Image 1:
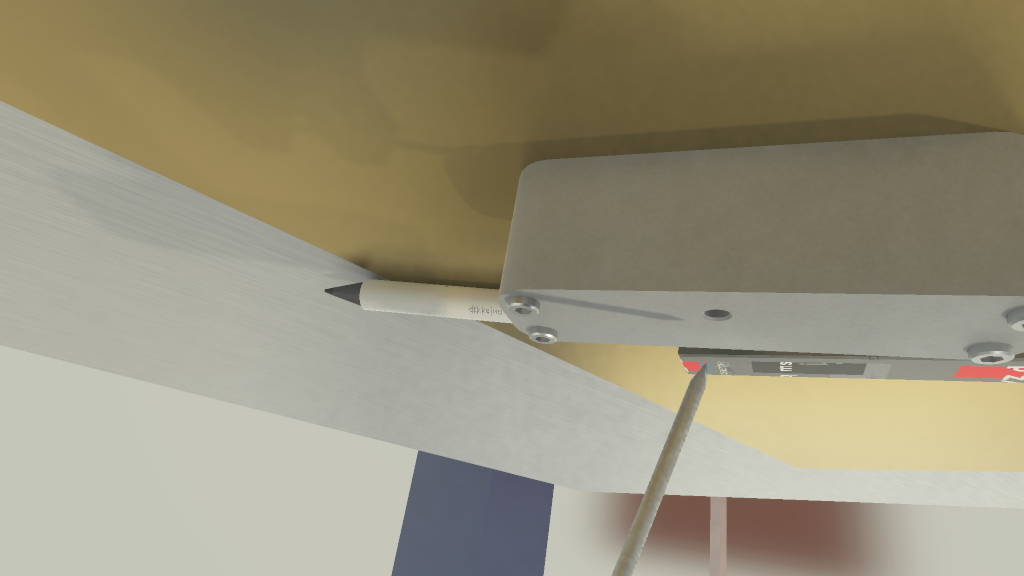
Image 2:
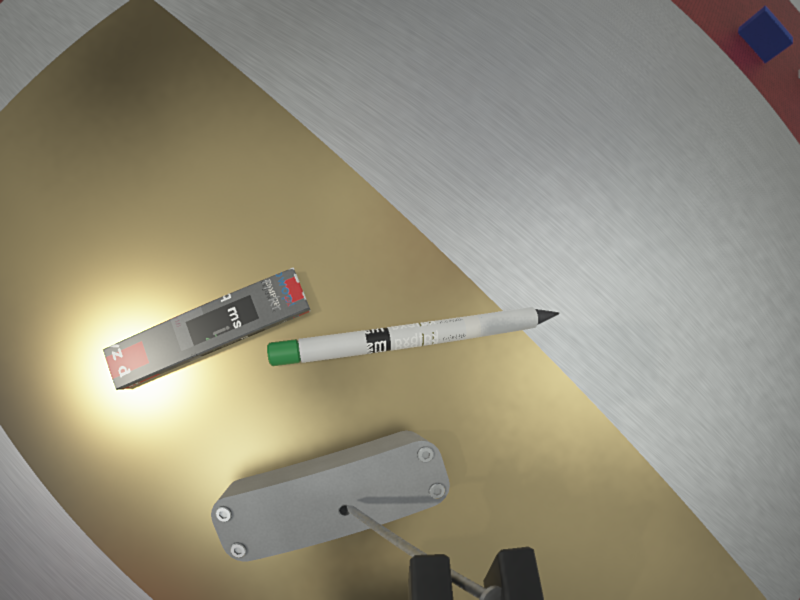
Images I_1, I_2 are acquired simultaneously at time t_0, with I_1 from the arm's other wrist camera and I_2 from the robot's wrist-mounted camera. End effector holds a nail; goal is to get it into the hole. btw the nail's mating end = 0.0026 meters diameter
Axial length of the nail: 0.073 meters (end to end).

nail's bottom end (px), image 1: (706,363)
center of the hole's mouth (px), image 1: (716,315)
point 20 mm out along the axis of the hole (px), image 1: (715,435)
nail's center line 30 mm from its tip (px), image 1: (637,534)
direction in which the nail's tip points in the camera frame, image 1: [0.47, -0.80, 0.37]
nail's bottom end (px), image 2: (347,506)
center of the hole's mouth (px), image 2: (345,510)
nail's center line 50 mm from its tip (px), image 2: (429,562)
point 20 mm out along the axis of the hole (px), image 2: (348,530)
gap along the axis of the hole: 7.3 mm
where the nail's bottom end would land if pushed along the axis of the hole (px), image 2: (345,499)
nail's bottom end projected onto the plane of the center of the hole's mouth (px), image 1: (706,323)
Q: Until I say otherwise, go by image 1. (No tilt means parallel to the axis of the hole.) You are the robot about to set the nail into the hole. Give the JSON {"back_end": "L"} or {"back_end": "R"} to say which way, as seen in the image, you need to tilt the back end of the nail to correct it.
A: {"back_end": "R"}
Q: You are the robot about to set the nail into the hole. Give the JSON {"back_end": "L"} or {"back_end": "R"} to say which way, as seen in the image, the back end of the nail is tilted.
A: {"back_end": "L"}
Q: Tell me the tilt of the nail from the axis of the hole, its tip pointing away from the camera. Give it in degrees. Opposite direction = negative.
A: 6.3
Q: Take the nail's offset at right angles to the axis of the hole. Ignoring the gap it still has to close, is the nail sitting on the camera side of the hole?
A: No
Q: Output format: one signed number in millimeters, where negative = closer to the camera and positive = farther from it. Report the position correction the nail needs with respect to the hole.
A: -3.8
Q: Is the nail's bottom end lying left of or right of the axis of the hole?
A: left
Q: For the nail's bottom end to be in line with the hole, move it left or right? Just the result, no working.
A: right
